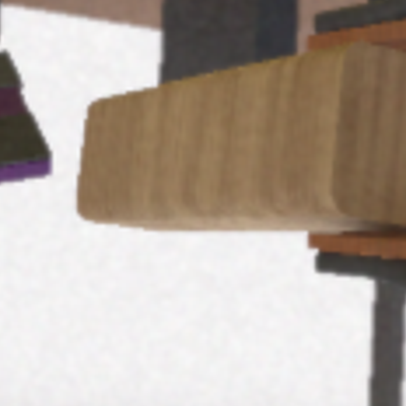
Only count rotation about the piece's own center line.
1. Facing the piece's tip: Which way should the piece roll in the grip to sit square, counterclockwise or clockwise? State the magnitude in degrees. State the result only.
Clockwise, 9 degrees
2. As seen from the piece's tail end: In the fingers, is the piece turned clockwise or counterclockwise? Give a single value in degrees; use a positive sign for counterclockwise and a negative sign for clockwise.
-9
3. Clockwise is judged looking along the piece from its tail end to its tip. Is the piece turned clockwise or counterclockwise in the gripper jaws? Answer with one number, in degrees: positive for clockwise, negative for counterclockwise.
9
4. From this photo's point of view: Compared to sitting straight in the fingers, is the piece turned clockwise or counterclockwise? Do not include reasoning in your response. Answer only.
Clockwise
